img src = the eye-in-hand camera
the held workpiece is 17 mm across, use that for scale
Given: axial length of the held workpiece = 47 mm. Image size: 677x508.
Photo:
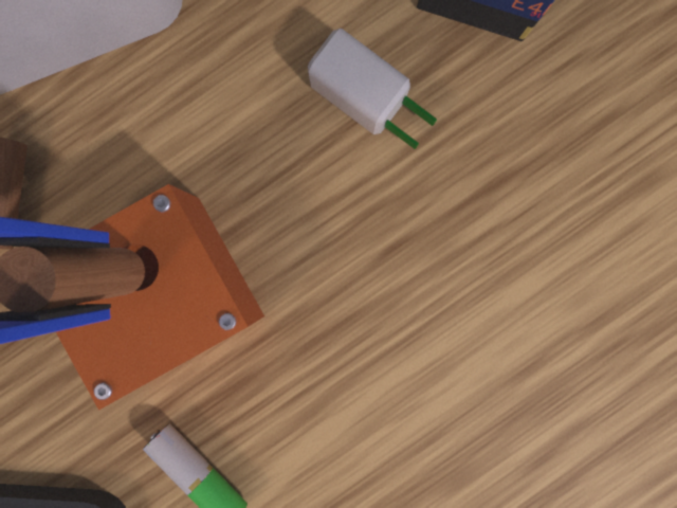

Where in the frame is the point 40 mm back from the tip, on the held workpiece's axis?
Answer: (42, 278)

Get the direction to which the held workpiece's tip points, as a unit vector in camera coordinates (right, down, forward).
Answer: [0.04, -0.03, 1.00]

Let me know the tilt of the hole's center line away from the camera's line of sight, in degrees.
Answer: 25 deg

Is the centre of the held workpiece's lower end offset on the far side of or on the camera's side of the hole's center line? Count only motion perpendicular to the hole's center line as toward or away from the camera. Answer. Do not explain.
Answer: Far side

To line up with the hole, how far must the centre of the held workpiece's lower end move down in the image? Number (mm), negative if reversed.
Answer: -1

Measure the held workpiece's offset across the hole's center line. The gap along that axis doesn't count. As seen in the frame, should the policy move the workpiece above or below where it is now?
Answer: Above

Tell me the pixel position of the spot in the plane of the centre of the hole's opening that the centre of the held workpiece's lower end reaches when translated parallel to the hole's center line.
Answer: (130, 271)

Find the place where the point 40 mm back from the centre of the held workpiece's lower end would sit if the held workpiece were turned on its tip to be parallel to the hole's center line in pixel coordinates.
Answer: (47, 273)

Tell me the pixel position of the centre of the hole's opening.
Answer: (135, 267)

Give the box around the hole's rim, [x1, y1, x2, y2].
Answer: [112, 244, 158, 290]

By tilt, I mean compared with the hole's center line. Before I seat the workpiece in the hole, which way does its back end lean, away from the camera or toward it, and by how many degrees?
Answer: Away from the camera, by 2 degrees.

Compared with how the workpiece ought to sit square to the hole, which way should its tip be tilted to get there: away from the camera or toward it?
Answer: Away from the camera

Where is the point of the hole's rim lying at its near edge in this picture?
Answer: (158, 267)

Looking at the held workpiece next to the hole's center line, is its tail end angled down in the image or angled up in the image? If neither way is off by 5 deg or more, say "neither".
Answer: neither

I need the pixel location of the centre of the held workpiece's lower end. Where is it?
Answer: (121, 271)

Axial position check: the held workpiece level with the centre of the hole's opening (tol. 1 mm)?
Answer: No
